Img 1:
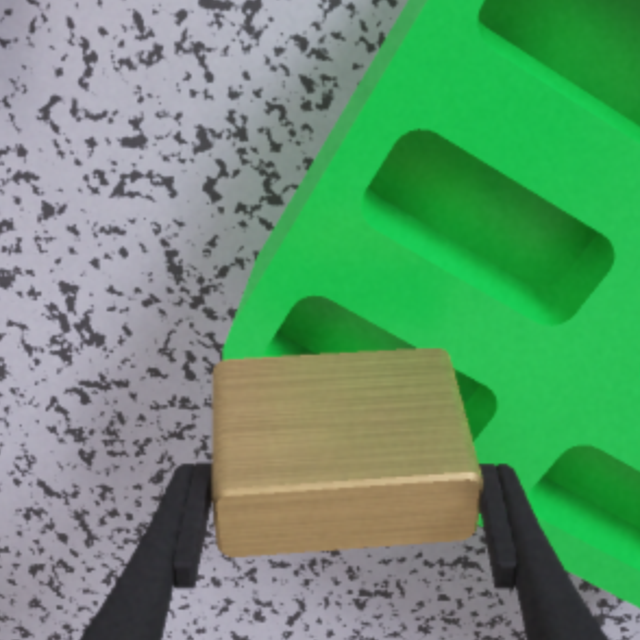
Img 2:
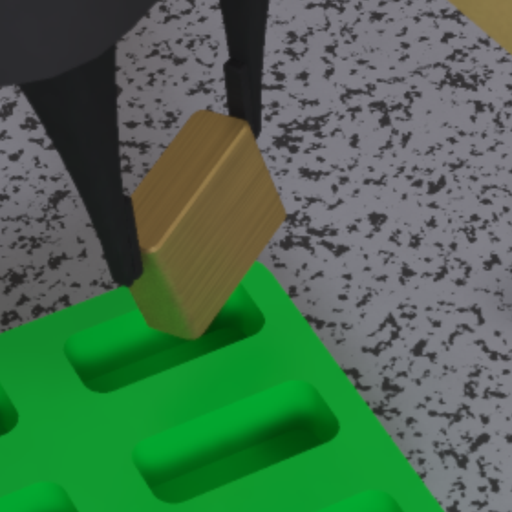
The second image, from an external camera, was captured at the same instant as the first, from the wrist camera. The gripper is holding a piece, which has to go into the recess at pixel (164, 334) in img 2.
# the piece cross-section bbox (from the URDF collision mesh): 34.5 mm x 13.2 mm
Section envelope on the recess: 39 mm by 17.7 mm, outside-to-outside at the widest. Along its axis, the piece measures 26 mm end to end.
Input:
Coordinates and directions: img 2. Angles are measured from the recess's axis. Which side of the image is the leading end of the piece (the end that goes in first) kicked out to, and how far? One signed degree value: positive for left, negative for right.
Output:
-14°
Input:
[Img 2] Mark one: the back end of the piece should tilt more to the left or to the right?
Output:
right
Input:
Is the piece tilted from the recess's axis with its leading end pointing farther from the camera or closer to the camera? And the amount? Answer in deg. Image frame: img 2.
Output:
1° farther
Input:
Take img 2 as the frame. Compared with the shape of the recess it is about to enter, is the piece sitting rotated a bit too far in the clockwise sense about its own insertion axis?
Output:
No
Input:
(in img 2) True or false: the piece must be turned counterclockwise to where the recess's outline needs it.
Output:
False
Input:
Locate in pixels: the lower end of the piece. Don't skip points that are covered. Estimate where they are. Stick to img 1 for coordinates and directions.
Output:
[332, 385]
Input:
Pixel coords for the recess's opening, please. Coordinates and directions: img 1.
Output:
[381, 382]
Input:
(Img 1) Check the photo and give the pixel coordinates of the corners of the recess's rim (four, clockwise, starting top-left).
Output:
[305, 285], [508, 398], [450, 470], [254, 367]
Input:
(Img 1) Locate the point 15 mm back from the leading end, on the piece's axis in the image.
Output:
[341, 457]
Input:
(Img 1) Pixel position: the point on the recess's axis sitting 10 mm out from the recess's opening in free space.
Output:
[378, 414]
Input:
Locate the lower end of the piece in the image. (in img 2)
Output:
[217, 269]
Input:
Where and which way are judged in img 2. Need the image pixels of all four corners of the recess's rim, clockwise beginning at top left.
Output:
[55, 340], [233, 271], [272, 327], [92, 399]
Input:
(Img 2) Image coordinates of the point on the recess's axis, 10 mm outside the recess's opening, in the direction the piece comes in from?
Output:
[160, 299]
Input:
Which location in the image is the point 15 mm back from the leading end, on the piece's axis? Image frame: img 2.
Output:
[193, 217]
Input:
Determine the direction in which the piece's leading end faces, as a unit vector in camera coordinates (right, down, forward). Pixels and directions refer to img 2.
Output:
[0.27, 0.60, 0.75]
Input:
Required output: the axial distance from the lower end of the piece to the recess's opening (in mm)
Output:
17.1
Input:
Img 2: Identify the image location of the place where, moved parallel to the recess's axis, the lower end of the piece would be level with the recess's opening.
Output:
[223, 330]
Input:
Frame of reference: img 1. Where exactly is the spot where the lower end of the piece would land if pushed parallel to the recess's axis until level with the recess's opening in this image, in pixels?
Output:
[341, 331]
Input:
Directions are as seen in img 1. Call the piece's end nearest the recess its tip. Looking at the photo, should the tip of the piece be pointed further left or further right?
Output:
It should be pointed further right.
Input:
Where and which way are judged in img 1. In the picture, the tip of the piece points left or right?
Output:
left
